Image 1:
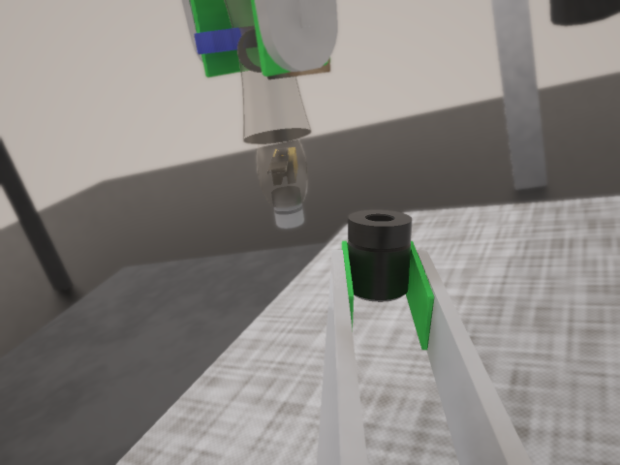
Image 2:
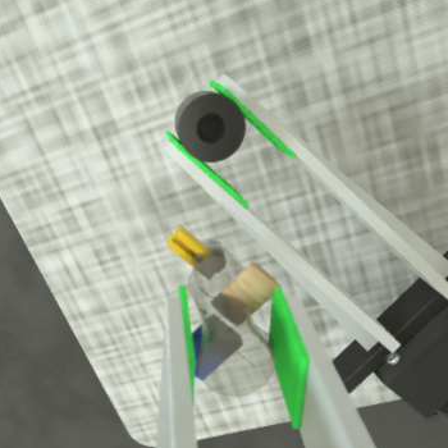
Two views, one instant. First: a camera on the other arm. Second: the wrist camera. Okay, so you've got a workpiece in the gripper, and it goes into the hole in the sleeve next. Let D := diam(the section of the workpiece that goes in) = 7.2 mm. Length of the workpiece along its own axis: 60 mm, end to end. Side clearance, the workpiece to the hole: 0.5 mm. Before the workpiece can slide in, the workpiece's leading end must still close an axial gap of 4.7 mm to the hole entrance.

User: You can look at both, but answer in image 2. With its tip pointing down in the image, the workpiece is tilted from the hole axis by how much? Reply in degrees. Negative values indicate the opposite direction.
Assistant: -9
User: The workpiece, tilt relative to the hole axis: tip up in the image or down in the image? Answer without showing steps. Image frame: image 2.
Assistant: Up
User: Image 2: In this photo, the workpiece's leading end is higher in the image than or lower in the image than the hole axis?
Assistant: Lower
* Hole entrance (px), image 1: [379, 217]
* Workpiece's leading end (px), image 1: [290, 223]
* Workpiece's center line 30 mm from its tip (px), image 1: [272, 104]
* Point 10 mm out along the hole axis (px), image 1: [381, 185]
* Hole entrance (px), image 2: [211, 128]
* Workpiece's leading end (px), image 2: [210, 249]
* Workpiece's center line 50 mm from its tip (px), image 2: [230, 340]
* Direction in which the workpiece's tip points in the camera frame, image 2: [0.00, -0.46, 0.89]
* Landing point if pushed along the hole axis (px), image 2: [209, 245]
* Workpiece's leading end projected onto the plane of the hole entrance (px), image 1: [290, 240]
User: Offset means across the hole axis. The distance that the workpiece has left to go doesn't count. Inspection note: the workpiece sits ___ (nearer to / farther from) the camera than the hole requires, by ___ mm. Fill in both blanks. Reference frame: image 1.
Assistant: Nearer to, 24.2 mm
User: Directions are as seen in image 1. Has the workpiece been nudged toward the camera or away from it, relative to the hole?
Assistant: Toward it
